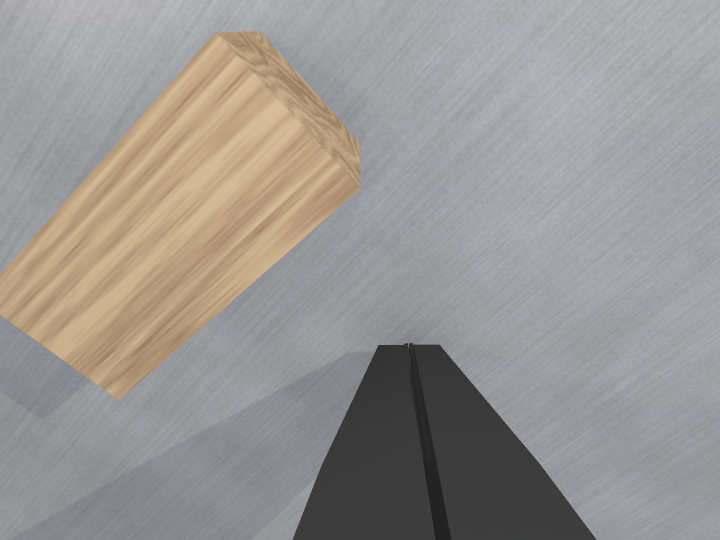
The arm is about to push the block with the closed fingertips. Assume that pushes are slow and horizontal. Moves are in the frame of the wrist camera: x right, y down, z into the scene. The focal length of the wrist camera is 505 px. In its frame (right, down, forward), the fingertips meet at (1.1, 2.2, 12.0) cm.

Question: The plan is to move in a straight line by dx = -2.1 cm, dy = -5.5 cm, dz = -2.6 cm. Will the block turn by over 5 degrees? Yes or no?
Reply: Yes
